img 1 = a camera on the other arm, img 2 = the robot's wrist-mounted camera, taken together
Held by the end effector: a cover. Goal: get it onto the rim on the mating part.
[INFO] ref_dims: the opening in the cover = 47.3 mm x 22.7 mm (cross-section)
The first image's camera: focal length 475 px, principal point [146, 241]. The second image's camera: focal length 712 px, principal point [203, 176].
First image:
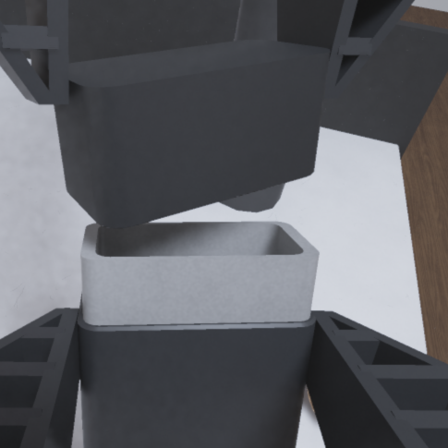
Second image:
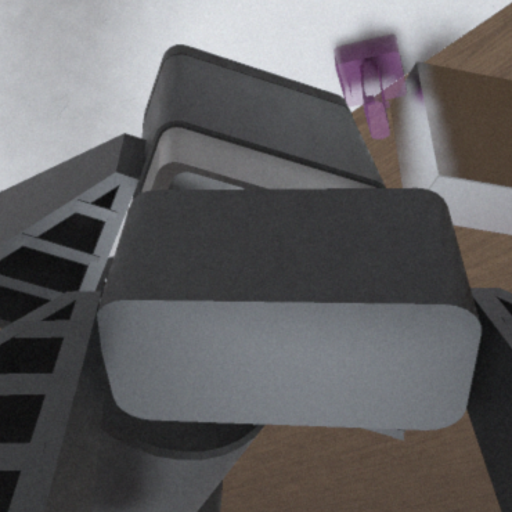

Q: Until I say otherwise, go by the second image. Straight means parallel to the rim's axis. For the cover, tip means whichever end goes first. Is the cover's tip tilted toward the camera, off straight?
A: Yes.

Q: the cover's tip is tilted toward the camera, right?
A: yes

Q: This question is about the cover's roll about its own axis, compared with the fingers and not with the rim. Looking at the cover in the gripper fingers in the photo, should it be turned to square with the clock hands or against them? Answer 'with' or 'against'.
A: with

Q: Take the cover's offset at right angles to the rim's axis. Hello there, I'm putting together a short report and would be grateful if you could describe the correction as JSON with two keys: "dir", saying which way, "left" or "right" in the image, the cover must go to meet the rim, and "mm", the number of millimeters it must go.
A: {"dir": "left", "mm": 3.0}

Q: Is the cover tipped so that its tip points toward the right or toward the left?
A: Its tip points toward the right.

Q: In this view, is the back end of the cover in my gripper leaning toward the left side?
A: Yes

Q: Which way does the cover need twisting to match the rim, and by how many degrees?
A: Clockwise, 23.8°

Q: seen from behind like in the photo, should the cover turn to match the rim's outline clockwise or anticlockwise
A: clockwise

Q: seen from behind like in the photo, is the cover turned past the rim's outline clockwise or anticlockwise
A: anticlockwise

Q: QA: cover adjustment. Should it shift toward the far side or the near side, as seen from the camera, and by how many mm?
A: Far side, 5.8 mm
